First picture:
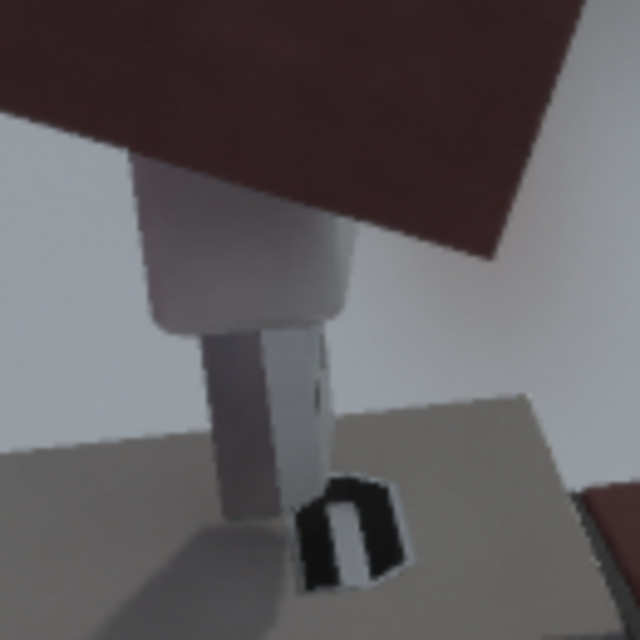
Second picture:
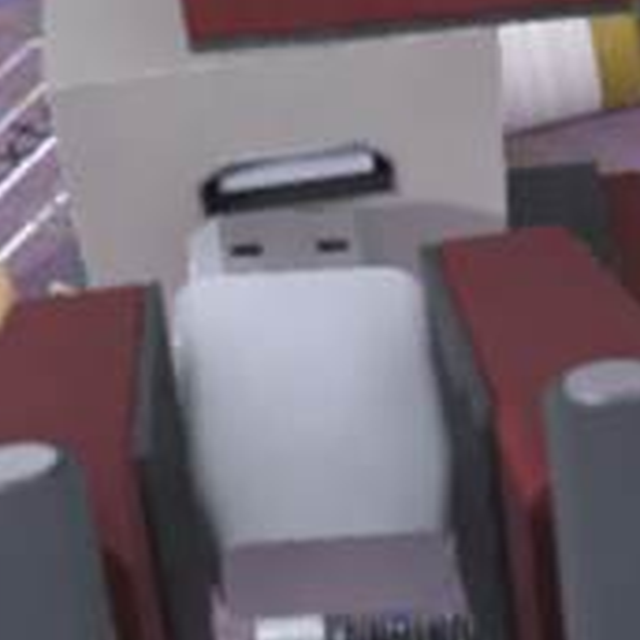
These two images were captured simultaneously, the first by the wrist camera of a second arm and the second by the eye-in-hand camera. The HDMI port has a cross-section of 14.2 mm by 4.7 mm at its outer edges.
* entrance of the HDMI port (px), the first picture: [347, 528]
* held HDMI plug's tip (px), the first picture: [283, 465]
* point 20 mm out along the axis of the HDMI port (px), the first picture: [304, 102]
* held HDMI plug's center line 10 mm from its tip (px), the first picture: [258, 258]
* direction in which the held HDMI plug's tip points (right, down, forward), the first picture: [0.09, 0.88, 0.46]
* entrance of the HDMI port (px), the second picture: [297, 179]
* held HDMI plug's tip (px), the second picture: [284, 235]
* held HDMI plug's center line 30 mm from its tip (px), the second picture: [328, 533]
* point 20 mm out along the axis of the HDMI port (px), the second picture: [326, 360]
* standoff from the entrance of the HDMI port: 2.9 mm
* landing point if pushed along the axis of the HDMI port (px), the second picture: [280, 211]
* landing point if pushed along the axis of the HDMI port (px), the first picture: [289, 523]
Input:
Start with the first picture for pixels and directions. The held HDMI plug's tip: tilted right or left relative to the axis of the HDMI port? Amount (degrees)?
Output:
0°
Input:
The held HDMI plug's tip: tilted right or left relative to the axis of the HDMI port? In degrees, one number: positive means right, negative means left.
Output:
0
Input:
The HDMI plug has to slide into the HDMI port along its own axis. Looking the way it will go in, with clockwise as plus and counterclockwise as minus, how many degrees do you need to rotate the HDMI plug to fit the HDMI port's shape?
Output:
-7°
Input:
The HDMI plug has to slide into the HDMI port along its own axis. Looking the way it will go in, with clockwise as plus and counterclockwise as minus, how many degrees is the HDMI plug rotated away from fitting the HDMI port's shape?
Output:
+7°
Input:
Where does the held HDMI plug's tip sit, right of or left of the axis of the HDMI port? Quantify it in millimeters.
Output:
left, 2.7 mm
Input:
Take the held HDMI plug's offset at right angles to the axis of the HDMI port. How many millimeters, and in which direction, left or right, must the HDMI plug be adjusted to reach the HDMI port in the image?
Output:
2.7 mm, right
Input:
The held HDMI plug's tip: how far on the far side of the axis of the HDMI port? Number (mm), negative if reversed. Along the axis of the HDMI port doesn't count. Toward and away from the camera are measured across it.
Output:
1.5
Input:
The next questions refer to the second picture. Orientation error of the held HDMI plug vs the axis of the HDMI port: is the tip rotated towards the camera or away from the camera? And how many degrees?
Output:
0°
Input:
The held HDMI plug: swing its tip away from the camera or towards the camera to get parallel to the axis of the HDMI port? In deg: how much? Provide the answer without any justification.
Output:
0°
